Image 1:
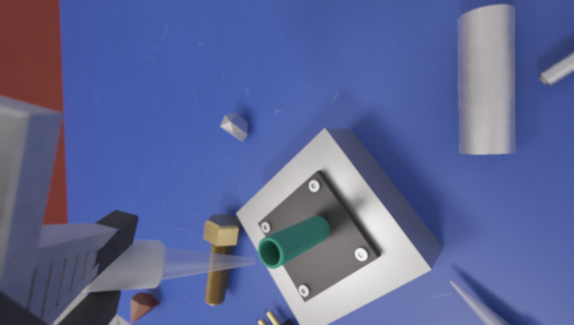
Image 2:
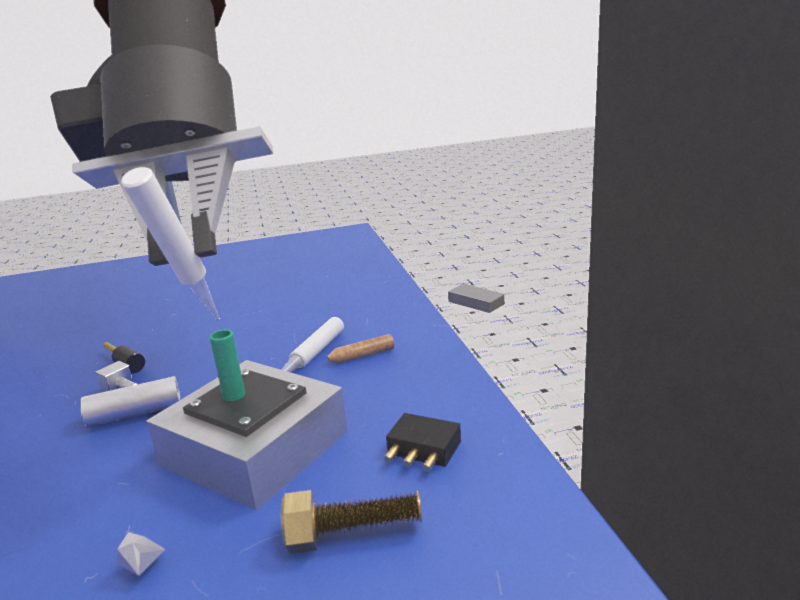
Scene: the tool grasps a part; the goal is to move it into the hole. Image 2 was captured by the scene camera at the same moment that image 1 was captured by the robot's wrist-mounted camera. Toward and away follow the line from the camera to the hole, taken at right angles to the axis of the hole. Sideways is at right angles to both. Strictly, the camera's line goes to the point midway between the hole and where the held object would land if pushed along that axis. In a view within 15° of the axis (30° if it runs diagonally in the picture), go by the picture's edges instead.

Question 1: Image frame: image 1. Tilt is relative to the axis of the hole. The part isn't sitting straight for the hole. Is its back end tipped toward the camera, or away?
Away

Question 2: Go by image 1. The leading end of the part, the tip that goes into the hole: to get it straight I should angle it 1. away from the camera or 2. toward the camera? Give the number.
1

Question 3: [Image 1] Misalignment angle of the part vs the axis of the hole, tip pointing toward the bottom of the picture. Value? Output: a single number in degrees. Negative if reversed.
21

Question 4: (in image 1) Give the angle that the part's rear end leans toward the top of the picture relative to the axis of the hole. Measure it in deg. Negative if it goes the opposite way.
21
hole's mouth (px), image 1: (269, 253)
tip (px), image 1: (254, 261)
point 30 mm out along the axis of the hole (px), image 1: (214, 280)
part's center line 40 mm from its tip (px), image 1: (144, 263)
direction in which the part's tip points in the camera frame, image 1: [0.82, 0.16, 0.56]
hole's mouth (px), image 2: (221, 334)
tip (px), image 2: (218, 319)
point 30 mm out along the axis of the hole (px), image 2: (210, 286)
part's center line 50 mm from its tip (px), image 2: (181, 256)
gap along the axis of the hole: 0.96 cm
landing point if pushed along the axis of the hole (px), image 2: (221, 334)
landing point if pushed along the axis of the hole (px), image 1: (269, 253)
